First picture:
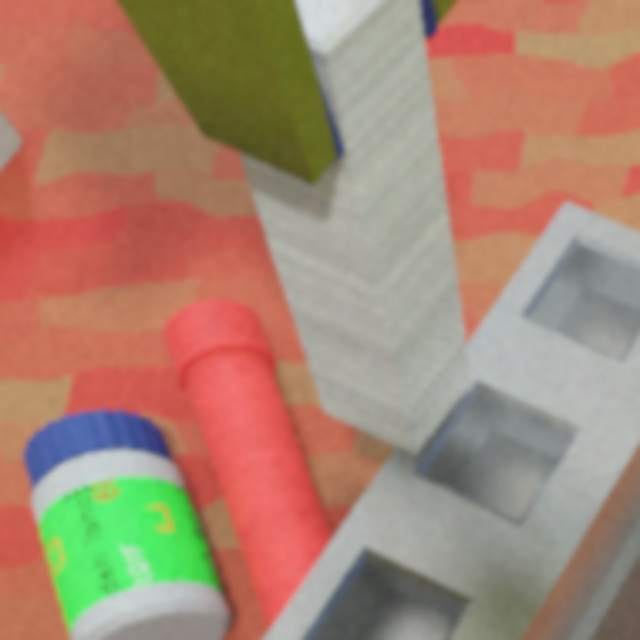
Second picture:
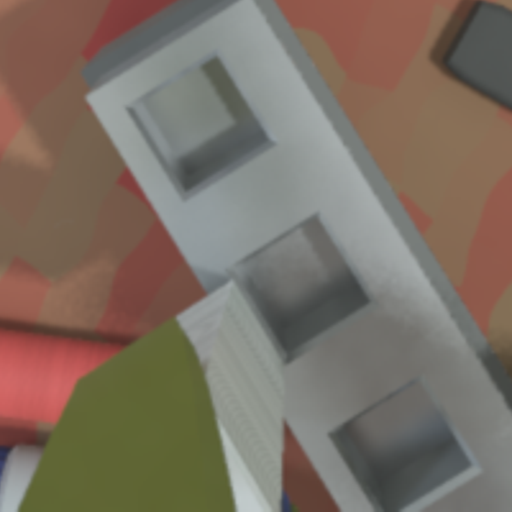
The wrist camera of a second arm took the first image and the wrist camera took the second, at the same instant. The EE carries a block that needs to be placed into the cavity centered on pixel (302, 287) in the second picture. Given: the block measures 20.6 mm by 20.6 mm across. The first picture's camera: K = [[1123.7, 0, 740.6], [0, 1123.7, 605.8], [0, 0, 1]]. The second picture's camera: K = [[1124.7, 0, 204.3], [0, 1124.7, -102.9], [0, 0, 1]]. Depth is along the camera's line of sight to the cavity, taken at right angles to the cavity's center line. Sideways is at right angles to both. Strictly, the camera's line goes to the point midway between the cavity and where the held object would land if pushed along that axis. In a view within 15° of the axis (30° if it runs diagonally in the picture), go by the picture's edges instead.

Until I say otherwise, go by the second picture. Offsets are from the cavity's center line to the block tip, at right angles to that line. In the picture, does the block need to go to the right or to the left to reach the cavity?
It needs to go to the right.
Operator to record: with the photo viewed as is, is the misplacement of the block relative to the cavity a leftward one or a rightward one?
Leftward
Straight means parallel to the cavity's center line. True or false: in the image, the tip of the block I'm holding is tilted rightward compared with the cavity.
True
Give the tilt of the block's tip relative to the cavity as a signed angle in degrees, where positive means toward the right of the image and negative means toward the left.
+3°
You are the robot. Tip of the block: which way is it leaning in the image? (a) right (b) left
a
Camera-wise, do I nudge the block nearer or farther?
nearer
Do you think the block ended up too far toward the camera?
No
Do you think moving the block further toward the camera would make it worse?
No
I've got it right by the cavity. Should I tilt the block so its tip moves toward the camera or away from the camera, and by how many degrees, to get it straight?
Tip toward the camera, 8°
